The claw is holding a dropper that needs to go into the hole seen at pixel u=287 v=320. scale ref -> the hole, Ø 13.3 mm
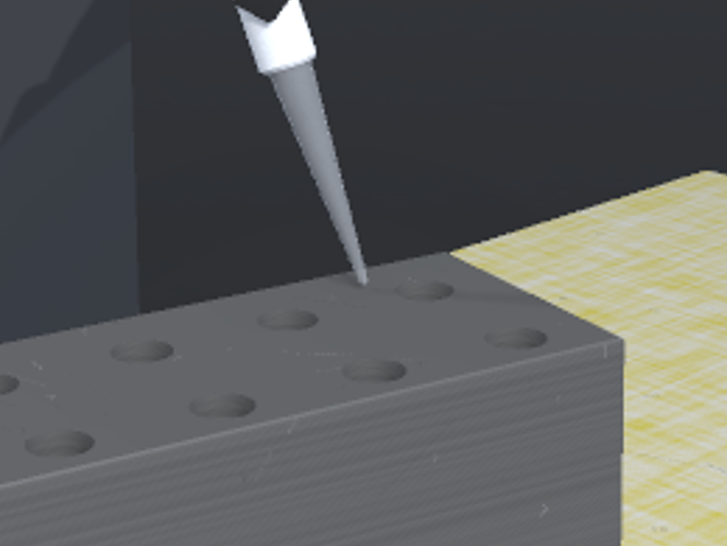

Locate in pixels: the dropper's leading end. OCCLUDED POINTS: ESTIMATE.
[364, 283]
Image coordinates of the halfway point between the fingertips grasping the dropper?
[262, 9]
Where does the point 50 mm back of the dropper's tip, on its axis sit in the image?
[291, 70]
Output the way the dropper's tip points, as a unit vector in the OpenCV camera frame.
[0.33, 0.94, 0.02]
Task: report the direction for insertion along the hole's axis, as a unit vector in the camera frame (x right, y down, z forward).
[0.02, 0.97, 0.23]
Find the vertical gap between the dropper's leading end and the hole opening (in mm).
1.5 mm
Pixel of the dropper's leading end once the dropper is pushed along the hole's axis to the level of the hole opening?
[364, 289]
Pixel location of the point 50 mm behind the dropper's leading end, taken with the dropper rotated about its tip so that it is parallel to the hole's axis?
[362, 65]
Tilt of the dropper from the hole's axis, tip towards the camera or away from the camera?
Towards
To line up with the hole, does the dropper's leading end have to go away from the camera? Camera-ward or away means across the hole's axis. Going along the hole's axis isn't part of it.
No
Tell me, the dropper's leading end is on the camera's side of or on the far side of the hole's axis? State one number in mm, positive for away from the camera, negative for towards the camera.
19.0
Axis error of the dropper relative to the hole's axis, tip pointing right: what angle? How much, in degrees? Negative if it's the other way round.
18
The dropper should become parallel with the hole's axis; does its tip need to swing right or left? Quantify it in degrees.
Left, 18 deg
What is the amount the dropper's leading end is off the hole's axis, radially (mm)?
25.4 mm
